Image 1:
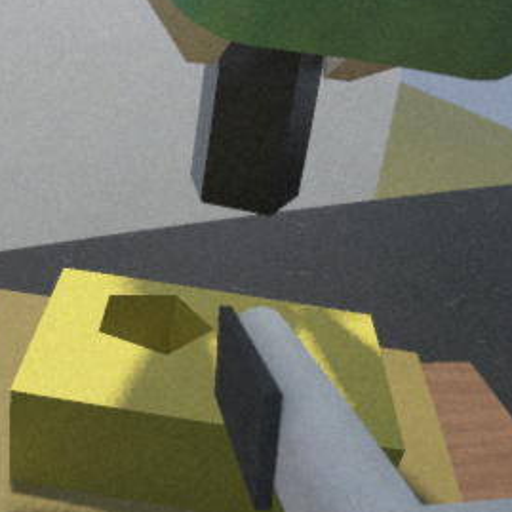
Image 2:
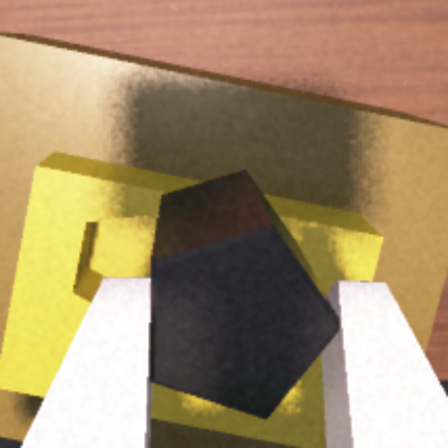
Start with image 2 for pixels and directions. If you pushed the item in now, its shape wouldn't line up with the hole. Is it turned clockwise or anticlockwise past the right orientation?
It's turned anticlockwise past it.
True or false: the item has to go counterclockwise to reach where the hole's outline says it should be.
False.
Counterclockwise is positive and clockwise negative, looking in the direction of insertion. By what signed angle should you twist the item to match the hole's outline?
-11°
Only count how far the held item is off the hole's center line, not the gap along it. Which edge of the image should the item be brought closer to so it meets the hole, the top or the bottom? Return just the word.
bottom
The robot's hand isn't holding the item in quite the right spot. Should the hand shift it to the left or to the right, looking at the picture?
It should shift it to the left.
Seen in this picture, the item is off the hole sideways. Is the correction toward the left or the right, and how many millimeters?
Toward the left, 22 mm
